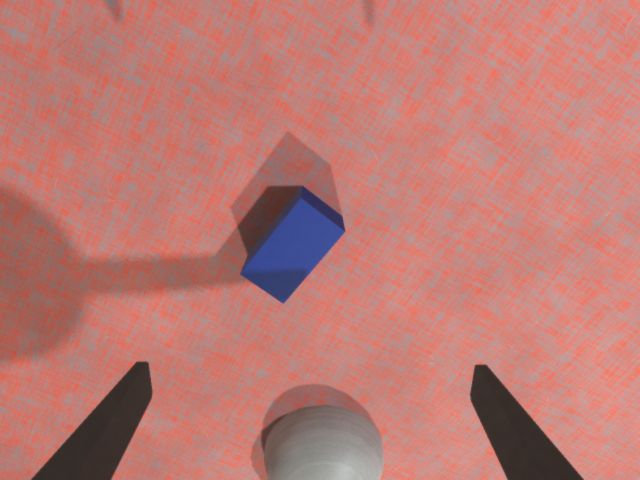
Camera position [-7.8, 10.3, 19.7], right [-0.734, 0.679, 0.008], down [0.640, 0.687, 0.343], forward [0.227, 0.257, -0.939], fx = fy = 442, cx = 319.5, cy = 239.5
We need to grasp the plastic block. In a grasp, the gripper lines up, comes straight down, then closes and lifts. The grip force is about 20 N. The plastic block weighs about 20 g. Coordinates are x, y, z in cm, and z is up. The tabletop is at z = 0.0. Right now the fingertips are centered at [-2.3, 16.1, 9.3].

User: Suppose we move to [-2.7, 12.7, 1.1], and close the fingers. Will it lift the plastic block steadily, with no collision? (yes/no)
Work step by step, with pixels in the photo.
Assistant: Open fingertips: [161, 204] and [370, 207]
Their height above the table: 1.1 cm
Way in: clear.
The fingers overlap it by 1.1 cm from their tips.
They meet a corner or a slope.
That's too steep for friction to hold.
Answer: no

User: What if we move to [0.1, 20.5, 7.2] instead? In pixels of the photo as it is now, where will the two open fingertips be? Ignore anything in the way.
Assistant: [222, 450] and [470, 451]

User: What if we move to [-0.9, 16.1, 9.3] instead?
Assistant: [117, 406] and [431, 408]

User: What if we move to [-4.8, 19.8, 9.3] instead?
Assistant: [305, 406] and [616, 408]

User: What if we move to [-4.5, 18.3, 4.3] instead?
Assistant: [276, 299] and [508, 302]
